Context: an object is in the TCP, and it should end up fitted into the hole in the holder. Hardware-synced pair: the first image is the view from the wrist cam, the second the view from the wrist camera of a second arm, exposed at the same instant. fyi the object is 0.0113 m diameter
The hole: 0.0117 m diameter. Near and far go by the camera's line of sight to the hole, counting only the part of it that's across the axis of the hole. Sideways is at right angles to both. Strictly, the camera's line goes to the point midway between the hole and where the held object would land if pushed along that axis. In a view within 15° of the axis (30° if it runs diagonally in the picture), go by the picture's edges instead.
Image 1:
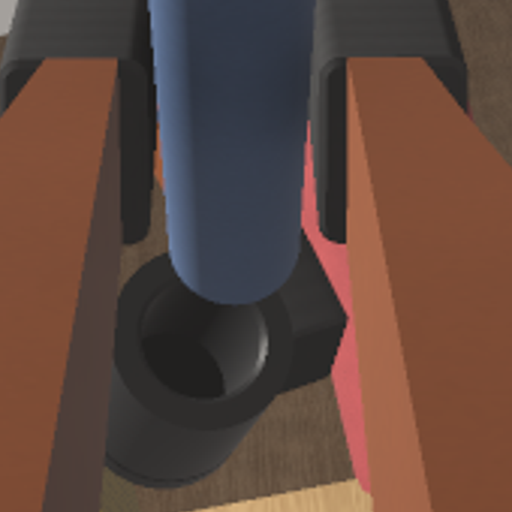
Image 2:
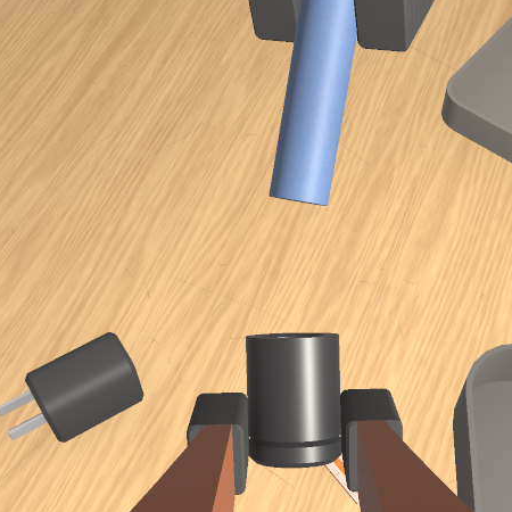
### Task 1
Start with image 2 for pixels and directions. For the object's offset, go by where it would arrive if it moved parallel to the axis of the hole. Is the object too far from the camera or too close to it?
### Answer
Too close to the camera, by 1 mm.

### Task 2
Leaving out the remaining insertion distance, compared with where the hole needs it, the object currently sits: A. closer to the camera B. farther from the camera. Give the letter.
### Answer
A

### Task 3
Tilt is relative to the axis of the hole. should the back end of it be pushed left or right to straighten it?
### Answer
left

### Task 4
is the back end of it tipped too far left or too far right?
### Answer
right
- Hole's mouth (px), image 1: (202, 336)
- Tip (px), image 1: (234, 241)
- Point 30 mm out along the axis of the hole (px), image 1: (269, 231)
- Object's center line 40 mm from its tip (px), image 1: (232, 51)
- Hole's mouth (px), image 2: (292, 335)
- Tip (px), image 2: (298, 201)
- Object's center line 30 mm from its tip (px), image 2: (325, 40)
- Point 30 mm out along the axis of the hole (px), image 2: (288, 178)
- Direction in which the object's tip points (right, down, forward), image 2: [-0.16, 0.98, 0.11]
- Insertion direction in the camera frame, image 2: [0.02, 1.00, 0.04]
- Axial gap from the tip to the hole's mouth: 26 mm
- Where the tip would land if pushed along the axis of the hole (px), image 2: (301, 335)
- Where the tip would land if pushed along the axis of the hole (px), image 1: (180, 329)

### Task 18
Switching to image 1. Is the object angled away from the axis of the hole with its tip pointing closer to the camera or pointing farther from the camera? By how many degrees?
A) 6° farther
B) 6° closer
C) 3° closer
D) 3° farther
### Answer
A

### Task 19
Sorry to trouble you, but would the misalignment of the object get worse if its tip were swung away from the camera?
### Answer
Yes

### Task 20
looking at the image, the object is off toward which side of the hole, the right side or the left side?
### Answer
the left side

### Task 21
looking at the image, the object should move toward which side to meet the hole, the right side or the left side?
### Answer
the right side
